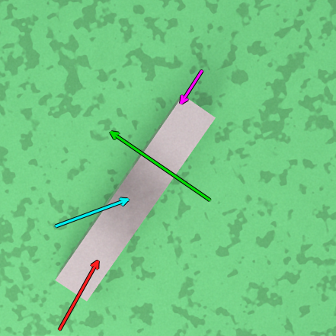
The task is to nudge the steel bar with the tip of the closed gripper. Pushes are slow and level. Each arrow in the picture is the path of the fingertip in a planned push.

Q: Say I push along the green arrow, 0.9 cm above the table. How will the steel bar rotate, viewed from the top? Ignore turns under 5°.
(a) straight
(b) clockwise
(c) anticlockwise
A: c
